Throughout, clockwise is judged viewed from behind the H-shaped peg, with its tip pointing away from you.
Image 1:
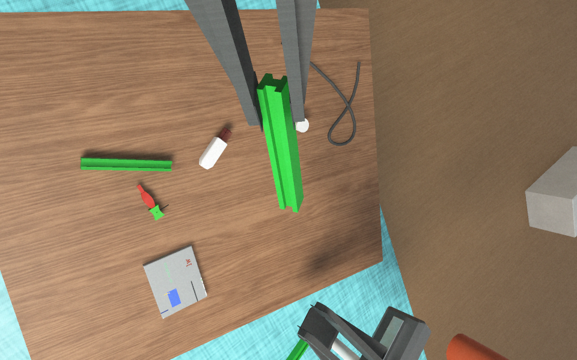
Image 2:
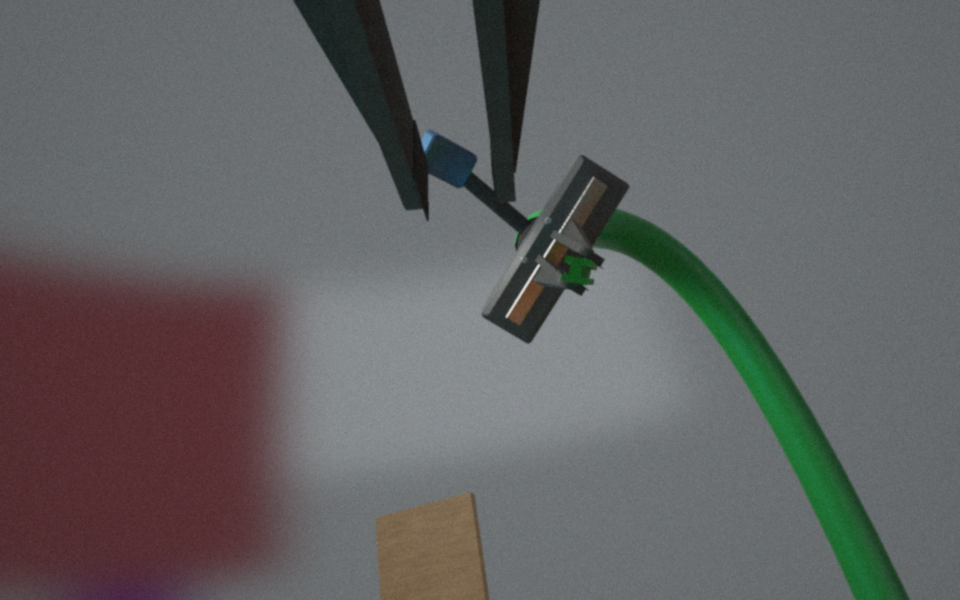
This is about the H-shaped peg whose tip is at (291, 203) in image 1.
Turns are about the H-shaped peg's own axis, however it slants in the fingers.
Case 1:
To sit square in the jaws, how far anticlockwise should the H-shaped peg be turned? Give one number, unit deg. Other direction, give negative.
20
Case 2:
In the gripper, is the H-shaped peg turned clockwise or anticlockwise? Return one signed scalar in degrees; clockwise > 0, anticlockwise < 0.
20
